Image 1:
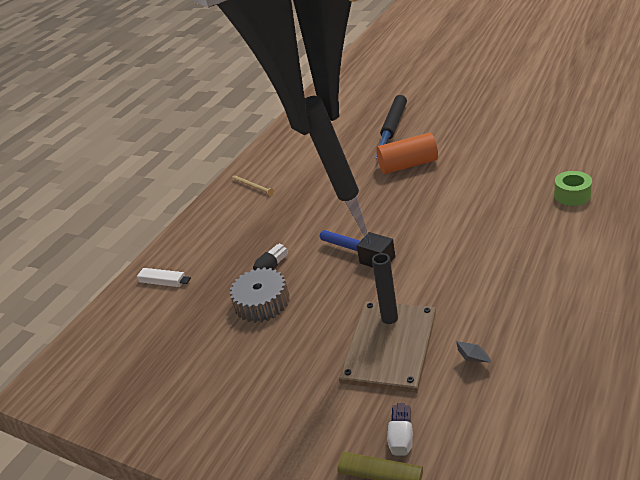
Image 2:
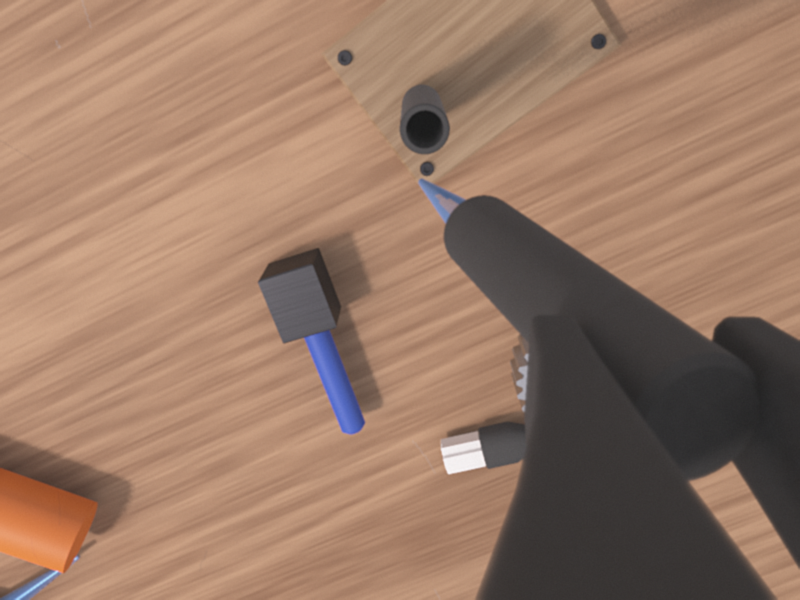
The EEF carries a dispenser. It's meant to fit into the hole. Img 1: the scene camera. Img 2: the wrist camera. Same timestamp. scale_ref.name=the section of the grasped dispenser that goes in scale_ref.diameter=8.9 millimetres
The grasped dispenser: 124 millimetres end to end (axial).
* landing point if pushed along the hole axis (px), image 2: (421, 176)
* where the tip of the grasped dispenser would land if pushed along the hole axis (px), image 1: (370, 250)
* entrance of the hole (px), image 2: (424, 129)
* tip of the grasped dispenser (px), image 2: (421, 182)
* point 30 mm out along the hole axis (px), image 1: (375, 224)
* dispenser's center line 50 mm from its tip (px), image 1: (348, 193)
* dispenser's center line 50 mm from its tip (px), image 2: (481, 233)
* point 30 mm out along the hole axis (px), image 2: (427, 148)
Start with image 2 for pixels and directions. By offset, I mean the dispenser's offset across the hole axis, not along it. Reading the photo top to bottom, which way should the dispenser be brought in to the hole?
Toward the top
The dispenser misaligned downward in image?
Yes
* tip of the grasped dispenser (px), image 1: (369, 243)
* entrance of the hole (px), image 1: (380, 258)
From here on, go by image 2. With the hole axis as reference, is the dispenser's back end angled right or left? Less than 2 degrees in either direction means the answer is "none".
right
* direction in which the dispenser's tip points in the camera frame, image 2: [-0.20, -0.34, 0.92]
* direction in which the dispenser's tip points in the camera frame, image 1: [0.33, 0.66, 0.68]
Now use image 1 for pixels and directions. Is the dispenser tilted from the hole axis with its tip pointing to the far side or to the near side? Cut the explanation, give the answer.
far side
